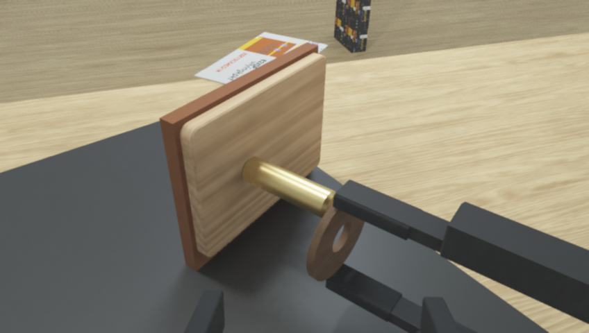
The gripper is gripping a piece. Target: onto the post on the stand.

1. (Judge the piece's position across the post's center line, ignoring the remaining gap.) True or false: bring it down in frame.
False
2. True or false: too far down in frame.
True
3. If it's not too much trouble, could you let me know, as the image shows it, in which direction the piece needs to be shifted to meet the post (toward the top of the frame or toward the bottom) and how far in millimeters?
Toward the top of the frame, 12.2 mm
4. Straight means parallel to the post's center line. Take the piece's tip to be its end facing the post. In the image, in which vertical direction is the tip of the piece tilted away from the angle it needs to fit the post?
Up
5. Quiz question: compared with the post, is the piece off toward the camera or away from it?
Toward it
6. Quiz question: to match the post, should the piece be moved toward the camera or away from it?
Away from it
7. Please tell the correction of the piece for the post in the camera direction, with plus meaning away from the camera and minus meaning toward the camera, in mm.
+9.4 mm
